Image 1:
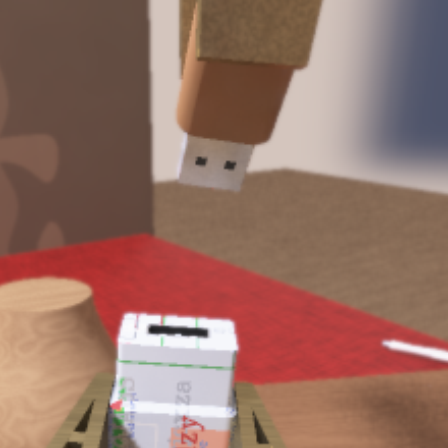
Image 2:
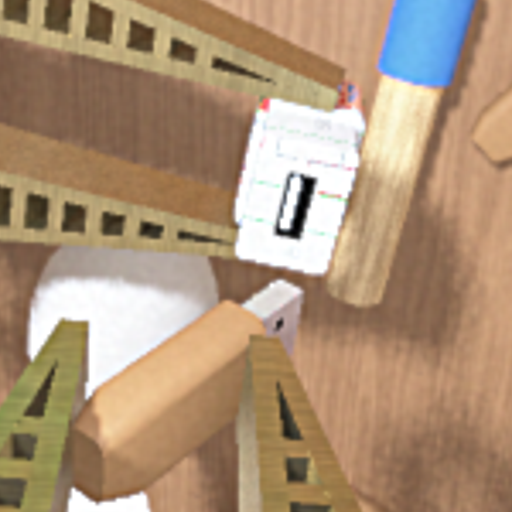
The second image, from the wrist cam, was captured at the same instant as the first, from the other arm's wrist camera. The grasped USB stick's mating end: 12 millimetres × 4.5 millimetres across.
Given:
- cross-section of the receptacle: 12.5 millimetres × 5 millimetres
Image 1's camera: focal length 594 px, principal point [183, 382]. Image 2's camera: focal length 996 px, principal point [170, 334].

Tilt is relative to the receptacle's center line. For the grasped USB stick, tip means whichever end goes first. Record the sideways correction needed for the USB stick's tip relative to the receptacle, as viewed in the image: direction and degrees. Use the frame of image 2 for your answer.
Left, 32°
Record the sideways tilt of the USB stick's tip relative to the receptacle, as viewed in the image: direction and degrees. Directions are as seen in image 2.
Right, 32°
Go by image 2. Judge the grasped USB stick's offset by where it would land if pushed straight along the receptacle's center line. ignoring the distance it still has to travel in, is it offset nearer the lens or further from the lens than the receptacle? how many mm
further from the lens, 4 mm
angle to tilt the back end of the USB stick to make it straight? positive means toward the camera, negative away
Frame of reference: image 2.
+2°
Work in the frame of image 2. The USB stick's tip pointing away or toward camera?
toward
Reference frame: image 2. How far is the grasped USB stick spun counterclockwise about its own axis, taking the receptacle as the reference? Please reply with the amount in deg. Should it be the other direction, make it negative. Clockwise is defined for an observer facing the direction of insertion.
5
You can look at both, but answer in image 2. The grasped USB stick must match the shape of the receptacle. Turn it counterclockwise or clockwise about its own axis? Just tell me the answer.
clockwise
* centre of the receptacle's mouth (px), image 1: [178, 331]
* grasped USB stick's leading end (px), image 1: [208, 180]
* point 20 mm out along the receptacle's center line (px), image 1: [185, 237]
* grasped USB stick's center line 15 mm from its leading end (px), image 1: [227, 109]
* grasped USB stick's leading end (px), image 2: [286, 316]
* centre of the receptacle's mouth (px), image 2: [295, 206]
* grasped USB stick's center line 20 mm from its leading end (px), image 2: [205, 377]
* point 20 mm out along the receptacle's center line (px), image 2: [291, 260]
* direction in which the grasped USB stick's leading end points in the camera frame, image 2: [0.64, -0.44, 0.63]
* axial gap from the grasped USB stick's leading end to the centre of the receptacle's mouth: 31 mm
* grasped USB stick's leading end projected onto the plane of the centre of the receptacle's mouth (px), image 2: [293, 225]
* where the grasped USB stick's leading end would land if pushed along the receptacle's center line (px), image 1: [195, 331]
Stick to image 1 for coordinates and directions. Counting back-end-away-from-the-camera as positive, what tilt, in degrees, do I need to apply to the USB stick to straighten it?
32 degrees
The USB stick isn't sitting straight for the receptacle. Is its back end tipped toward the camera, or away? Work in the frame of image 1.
Toward
